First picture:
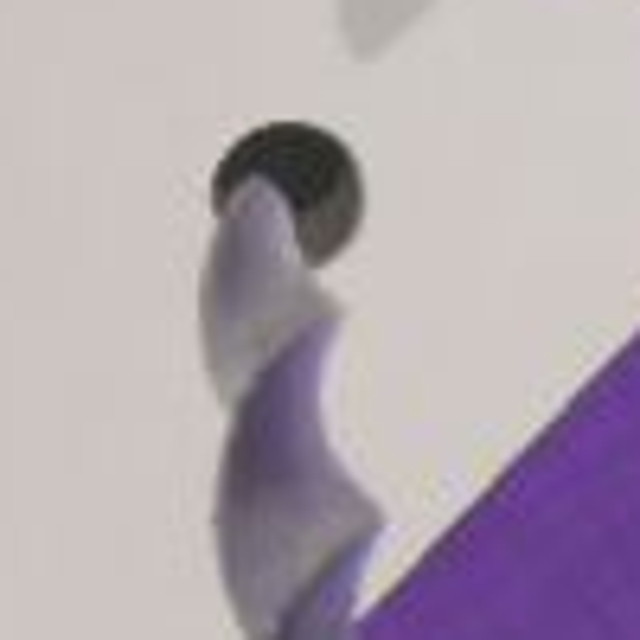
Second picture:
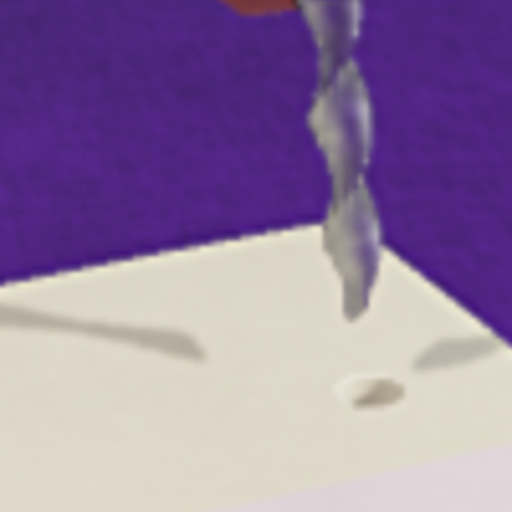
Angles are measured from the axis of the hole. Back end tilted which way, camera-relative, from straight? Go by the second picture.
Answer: Toward the camera.
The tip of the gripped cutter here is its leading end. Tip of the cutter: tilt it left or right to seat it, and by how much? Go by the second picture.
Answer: Left by 4°
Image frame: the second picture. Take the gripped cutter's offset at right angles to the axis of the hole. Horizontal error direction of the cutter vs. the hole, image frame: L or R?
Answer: L
